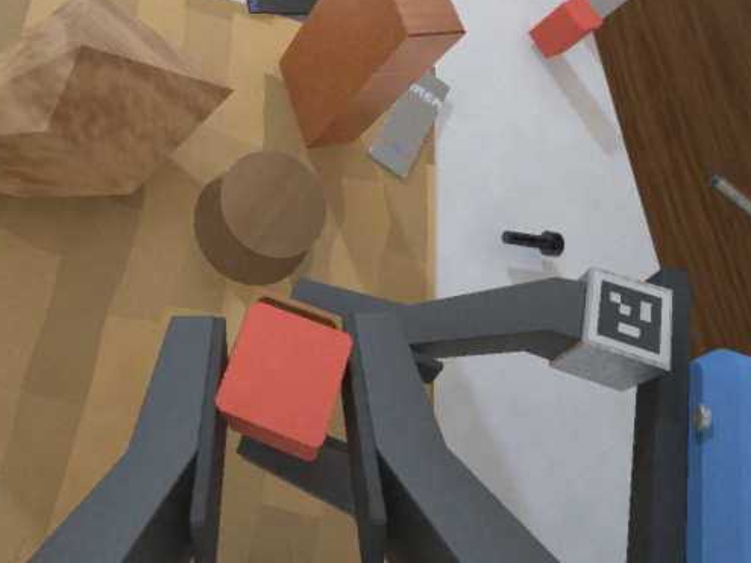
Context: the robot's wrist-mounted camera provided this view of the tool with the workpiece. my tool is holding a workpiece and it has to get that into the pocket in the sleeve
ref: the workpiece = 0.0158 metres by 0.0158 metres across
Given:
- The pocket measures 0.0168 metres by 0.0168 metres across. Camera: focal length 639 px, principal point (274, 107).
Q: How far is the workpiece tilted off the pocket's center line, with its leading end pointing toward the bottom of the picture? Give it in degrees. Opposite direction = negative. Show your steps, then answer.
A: Leading end at (285, 397)
20 mm back along its center line: (285, 375)
If it were straight, that would be at (285, 375)
The difference has a component of 0.5 px toward the top of the picture
At about 7.27 px/mm, that's 0.5 / 7.27 = 0.1 mm
Its rear end leans asin(0.1 / 20) = 0° that way
Answer: 0
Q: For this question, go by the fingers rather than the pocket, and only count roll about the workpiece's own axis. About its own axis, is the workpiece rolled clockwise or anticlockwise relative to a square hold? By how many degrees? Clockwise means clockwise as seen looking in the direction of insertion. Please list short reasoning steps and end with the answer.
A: Across its leading end, its midline runs from (242, 380) to (328, 414)
Square in the fingers, that would run from (239, 397) to (330, 396)
So it's rolled about 21° clockwise
Answer: clockwise, 21°
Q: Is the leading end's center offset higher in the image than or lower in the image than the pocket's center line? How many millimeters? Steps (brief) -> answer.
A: Leading end at (285, 397), pocket at (284, 349)
Gap along the axis ≈ 8.0 mm
Pushed straight in, it lands at (285, 403)
Its miss has a component of 53.9 px toward the bottom of the picture
Scale that way ≈ 5.69 px/mm
Offset = 53.9 / 5.69 = 9.5 mm
Answer: lower, 9.5 mm
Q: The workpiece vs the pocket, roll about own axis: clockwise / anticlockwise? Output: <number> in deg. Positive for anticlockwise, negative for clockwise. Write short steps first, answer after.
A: Across its leading end, its midline runs from (242, 380) to (328, 414)
Matched to the pocket, that would run from (242, 380) to (328, 414)
So it's rolled about 0°
Answer: 0
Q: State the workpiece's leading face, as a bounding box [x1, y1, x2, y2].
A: [225, 336, 342, 463]
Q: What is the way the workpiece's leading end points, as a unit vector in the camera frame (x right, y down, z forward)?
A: [0.01, 0.54, 0.84]
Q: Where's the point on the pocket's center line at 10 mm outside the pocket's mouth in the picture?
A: (284, 337)
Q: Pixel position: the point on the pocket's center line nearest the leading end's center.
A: (284, 340)
